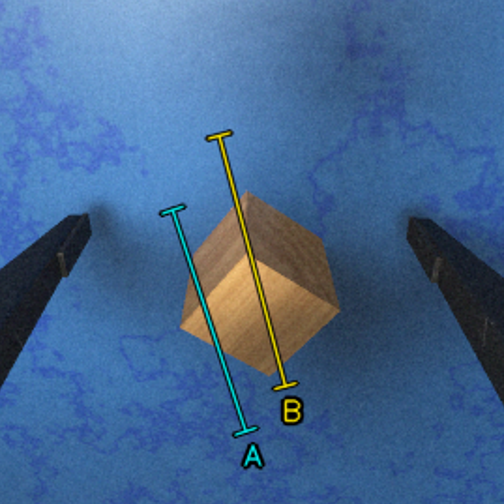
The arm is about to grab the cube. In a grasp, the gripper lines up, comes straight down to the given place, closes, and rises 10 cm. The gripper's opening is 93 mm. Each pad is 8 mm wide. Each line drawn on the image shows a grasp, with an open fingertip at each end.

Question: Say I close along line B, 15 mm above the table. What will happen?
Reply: It's held firmly, and lifts cleanly.
